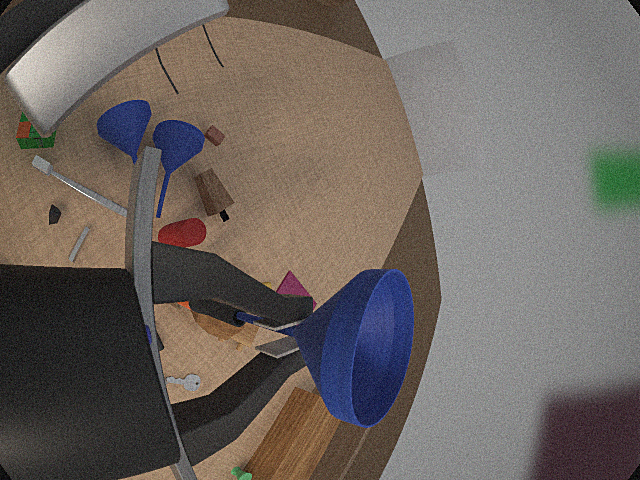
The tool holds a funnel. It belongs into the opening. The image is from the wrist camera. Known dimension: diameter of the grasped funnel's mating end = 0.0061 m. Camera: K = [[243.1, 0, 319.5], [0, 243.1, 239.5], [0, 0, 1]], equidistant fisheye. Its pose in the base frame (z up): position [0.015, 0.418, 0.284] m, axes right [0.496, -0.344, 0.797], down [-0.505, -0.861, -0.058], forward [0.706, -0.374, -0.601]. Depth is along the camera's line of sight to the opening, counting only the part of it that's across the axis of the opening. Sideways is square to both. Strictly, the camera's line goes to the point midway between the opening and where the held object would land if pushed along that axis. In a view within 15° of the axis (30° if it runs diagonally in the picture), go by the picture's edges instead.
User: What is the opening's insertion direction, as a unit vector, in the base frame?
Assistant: [0.00, 0.00, -1.00]
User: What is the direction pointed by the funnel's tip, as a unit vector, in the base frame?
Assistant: [0.00, 0.00, -1.00]
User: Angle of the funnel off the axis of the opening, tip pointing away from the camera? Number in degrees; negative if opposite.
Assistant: 0
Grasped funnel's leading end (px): (239,315)
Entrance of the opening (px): (239,317)
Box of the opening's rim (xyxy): [233, 310, 245, 325]
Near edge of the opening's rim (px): (233,315)
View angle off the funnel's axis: 36°
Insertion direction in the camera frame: [-0.80, 0.06, 0.60]
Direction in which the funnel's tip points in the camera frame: [-0.80, 0.06, 0.60]
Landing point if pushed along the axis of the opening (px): (239,315)
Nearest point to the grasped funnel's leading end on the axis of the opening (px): (239,317)
